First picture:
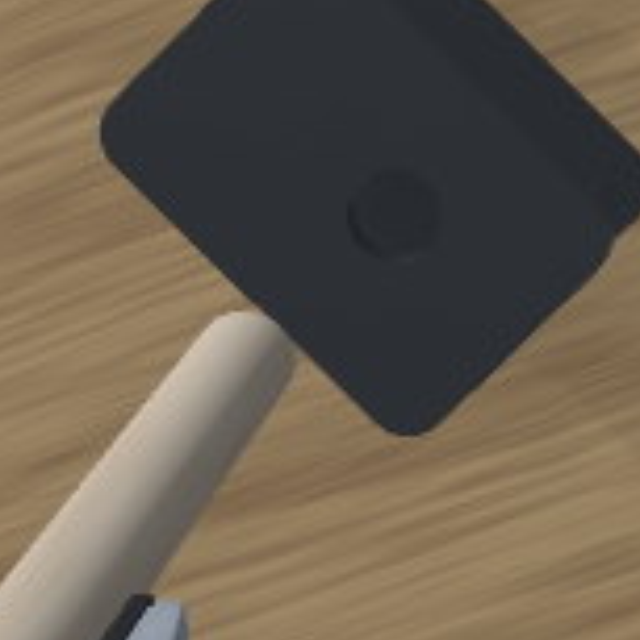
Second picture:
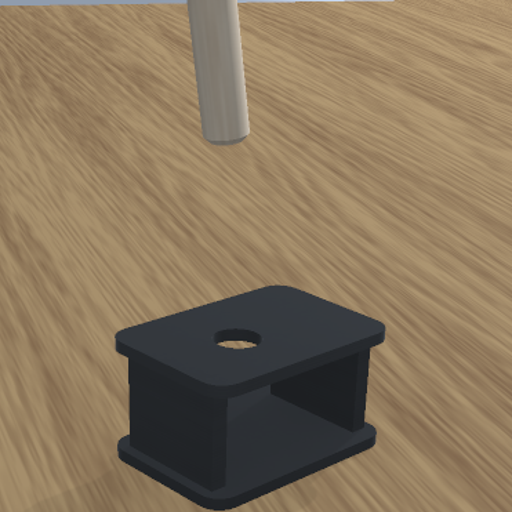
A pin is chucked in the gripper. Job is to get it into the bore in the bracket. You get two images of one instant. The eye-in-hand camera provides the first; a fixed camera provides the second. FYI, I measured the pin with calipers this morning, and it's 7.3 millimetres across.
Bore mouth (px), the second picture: (237, 338)
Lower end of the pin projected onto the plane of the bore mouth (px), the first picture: (381, 242)
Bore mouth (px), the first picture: (394, 215)
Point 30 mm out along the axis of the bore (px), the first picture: (275, 312)
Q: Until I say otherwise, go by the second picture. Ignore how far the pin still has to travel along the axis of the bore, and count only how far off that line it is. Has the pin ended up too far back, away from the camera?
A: Yes
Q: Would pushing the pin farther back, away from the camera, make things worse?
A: Yes
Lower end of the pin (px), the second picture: (226, 140)
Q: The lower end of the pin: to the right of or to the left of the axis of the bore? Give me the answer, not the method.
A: Left
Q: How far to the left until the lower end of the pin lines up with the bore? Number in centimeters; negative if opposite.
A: -0.24
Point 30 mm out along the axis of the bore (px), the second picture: (242, 156)
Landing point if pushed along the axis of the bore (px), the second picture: (223, 335)
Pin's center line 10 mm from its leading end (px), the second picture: (219, 74)
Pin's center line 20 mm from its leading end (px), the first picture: (155, 481)
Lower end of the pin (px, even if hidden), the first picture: (250, 351)
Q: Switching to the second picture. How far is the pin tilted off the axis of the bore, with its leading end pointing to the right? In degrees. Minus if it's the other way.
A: 7
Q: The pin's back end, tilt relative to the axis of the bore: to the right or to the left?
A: Left
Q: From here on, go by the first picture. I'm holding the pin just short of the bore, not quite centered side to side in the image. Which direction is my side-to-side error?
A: Leftward.
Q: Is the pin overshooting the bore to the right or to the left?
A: left
